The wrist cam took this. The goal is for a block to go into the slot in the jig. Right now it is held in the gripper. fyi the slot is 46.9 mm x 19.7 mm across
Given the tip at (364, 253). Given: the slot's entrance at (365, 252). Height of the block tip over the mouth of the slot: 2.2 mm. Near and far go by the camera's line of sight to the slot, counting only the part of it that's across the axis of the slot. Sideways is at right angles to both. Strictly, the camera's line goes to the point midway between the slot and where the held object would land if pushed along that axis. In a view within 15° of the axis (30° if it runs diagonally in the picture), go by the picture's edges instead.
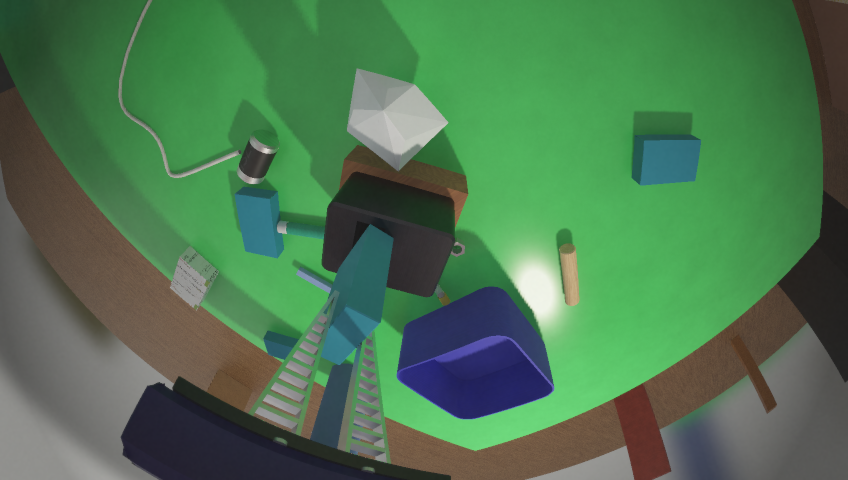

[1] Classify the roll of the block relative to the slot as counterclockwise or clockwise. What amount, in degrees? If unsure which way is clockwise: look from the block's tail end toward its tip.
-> 20° clockwise
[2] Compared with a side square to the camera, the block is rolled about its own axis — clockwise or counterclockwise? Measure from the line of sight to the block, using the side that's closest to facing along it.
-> clockwise
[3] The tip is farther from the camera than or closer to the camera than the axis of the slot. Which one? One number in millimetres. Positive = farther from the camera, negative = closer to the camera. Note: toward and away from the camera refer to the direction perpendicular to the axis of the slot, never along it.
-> 0
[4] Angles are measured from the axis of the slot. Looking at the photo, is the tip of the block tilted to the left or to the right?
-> To the left.
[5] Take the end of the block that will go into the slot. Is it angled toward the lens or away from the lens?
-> Away from the lens
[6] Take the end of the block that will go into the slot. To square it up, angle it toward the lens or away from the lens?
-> Toward the lens
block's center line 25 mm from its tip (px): (358, 275)
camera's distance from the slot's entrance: 22.0 cm
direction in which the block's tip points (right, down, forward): [0.00, -0.52, 0.85]
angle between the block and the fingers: 0°
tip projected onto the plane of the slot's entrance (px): (365, 252)
